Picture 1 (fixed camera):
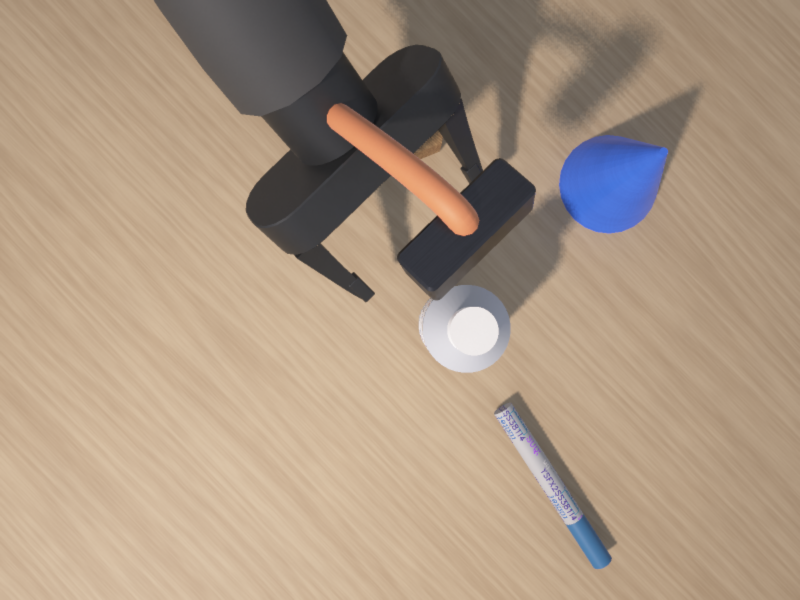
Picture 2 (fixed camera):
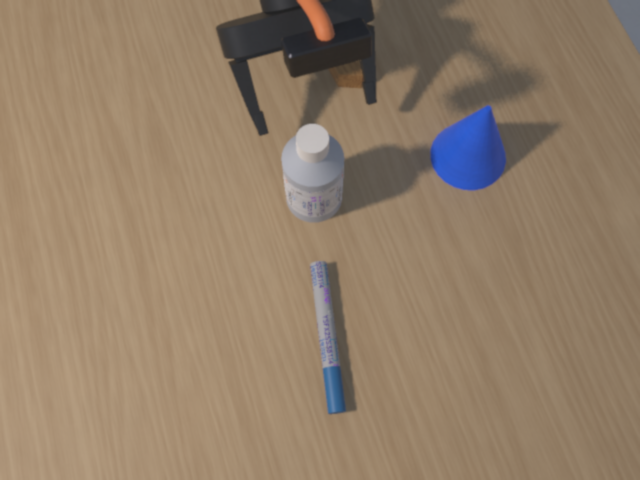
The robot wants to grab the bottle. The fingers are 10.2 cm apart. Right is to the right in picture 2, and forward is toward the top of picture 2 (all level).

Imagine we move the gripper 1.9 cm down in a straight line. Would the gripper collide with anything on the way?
No.
